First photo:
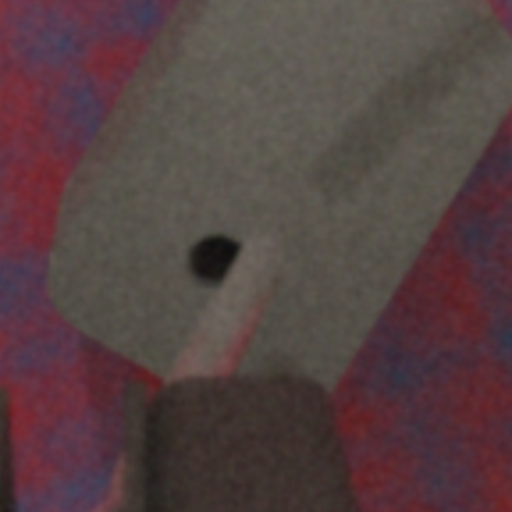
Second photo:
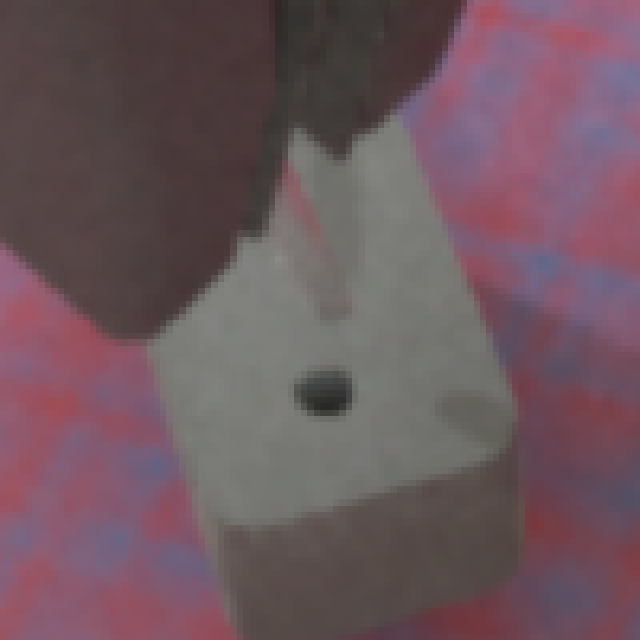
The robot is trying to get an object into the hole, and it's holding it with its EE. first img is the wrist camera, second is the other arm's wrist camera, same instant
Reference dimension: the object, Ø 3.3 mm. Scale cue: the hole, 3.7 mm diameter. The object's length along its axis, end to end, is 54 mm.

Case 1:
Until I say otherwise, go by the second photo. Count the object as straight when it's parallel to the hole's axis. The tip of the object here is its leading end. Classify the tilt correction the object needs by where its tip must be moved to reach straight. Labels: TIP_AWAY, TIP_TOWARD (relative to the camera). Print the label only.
TIP_TOWARD
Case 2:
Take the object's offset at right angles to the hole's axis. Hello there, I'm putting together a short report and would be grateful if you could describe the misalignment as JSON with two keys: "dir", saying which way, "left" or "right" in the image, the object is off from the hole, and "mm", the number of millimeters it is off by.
{"dir": "right", "mm": 1.0}
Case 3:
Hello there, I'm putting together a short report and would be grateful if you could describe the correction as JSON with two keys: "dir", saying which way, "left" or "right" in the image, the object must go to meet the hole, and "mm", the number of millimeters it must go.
{"dir": "left", "mm": 1.0}
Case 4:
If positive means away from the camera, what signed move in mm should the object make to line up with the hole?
-3.5 mm
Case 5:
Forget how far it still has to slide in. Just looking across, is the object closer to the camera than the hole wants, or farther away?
farther away
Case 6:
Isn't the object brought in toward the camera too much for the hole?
No
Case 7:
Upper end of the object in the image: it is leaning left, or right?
left
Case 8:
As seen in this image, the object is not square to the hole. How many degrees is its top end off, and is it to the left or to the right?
7.8 degrees, to the left
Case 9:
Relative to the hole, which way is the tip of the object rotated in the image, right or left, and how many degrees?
Right, 7.8 degrees
